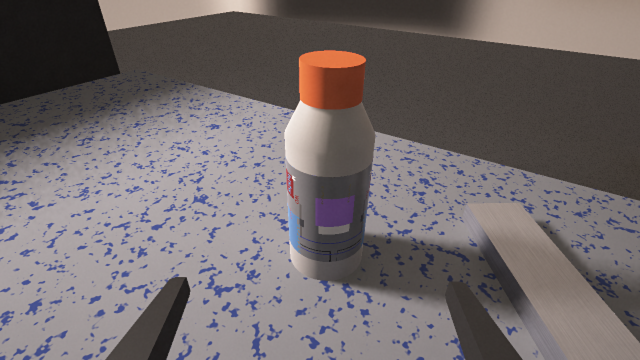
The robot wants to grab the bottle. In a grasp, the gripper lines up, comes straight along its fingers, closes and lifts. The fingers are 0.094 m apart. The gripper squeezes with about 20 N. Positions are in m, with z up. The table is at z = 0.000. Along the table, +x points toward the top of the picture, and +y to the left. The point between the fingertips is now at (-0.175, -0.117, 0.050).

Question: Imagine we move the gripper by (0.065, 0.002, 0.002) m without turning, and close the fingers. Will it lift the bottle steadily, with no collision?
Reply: Yes
